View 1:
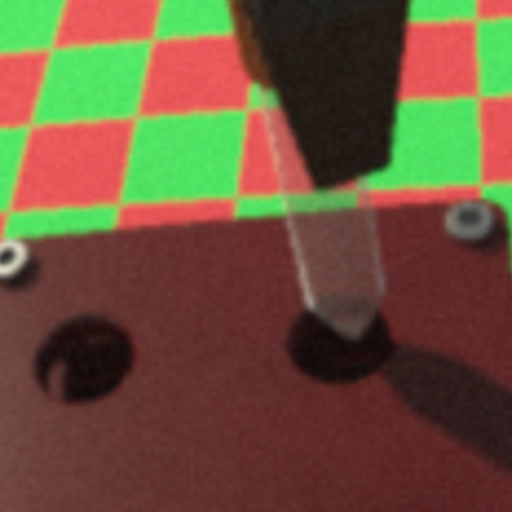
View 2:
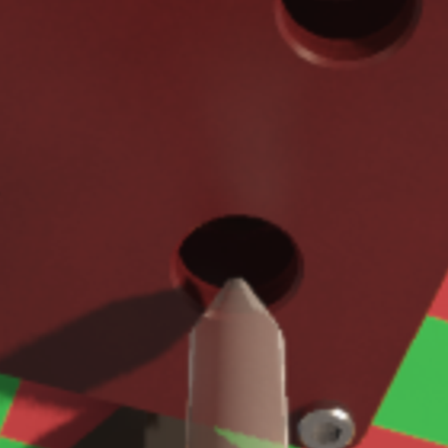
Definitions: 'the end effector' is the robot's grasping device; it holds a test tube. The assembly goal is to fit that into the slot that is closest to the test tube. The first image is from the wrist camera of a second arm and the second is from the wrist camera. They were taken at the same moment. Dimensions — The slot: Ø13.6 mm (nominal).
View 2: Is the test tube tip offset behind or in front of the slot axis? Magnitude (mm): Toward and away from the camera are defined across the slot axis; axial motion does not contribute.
Behind, 1.7 mm
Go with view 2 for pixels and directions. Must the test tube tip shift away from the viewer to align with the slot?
No
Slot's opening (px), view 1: (341, 338)
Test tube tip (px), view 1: (353, 330)
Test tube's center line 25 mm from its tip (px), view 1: (328, 204)
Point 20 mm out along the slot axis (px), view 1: (320, 241)
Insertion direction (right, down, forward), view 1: [-0.01, 0.58, 0.82]
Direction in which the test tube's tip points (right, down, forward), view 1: [-0.01, 0.57, 0.82]
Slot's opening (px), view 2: (236, 269)
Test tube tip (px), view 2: (235, 287)
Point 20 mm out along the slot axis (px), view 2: (238, 400)
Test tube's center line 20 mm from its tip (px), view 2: (236, 421)
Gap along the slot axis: 1.0 mm
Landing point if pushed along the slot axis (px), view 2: (235, 281)
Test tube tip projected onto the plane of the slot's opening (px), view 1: (354, 335)
